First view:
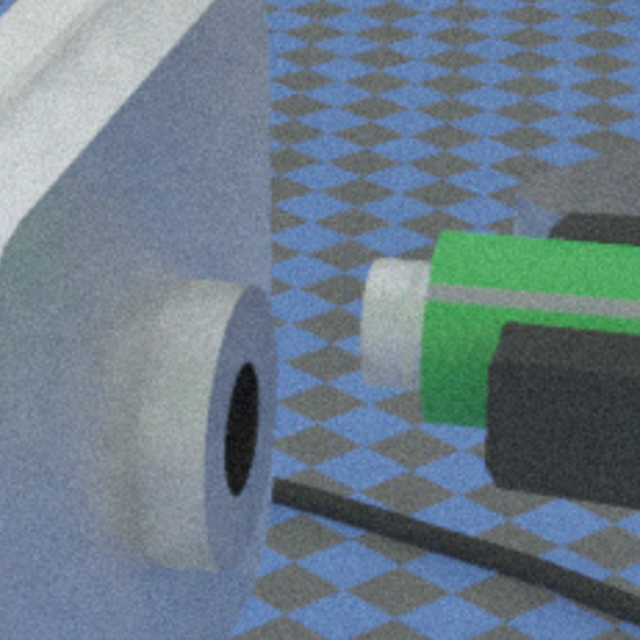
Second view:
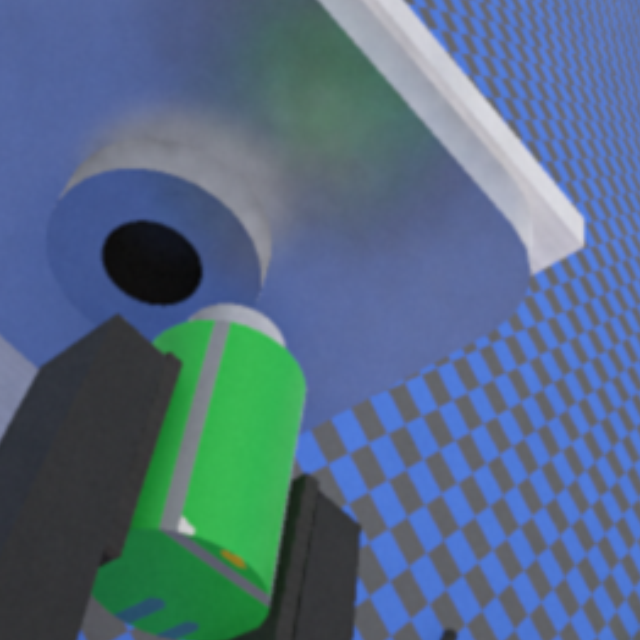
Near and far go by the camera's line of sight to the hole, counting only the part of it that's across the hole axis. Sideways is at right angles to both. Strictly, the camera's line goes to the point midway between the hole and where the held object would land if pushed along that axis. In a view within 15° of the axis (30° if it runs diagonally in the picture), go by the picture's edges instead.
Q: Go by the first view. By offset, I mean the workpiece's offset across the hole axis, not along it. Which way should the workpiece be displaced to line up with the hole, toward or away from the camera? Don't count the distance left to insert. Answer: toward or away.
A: toward
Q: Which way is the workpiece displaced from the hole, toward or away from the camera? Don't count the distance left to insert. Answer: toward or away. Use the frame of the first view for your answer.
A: away
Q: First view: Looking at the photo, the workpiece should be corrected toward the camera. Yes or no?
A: Yes
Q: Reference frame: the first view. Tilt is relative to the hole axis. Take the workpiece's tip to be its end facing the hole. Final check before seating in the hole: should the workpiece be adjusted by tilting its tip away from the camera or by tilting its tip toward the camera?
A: It should be adjusted by tilting its tip 2° away from the camera.
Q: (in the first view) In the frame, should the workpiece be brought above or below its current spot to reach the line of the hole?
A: Below
